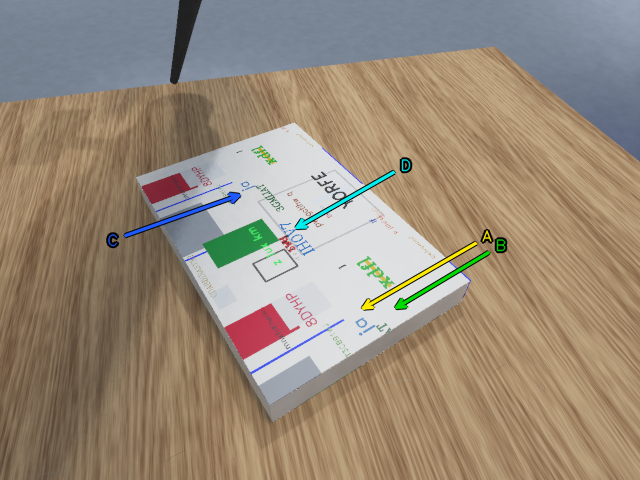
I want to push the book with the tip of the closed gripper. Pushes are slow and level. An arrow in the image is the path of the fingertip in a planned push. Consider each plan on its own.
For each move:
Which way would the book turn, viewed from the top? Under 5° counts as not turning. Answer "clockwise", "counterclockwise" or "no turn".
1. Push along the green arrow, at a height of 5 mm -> clockwise
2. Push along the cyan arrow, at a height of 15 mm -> no turn
